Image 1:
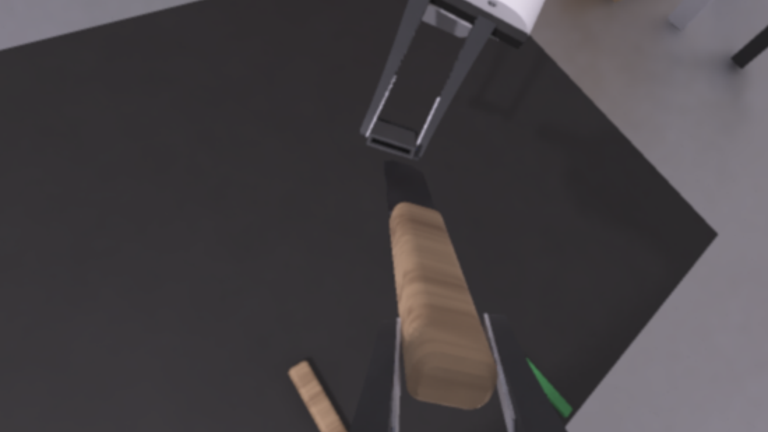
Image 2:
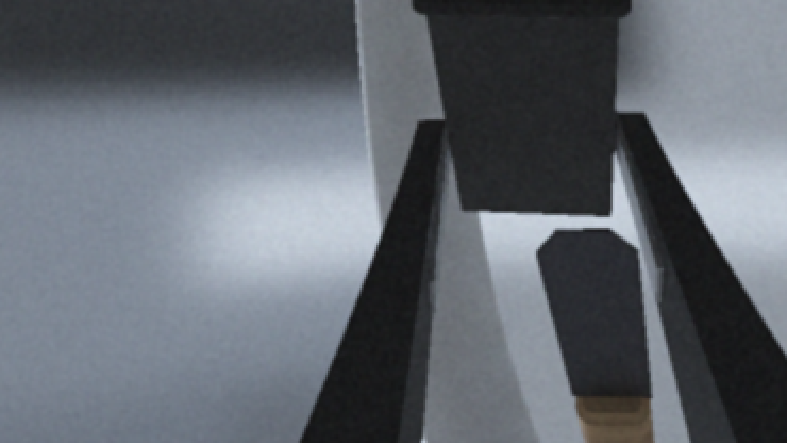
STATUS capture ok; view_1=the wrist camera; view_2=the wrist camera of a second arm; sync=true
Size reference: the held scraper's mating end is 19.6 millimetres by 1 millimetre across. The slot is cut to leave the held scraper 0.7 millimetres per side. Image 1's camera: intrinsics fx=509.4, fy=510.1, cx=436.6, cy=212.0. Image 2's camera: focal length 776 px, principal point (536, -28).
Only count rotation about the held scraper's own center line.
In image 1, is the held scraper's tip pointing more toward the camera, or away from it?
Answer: Away
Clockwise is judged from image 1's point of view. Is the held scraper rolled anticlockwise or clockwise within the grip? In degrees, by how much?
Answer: Clockwise, 21°
